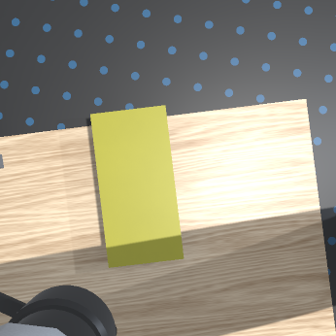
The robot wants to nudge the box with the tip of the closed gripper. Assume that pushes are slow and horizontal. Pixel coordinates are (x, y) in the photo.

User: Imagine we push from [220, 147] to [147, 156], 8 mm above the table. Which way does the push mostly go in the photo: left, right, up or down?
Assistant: left

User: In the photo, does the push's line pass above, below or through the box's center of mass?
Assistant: Above it

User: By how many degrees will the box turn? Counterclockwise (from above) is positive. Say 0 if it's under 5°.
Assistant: 20
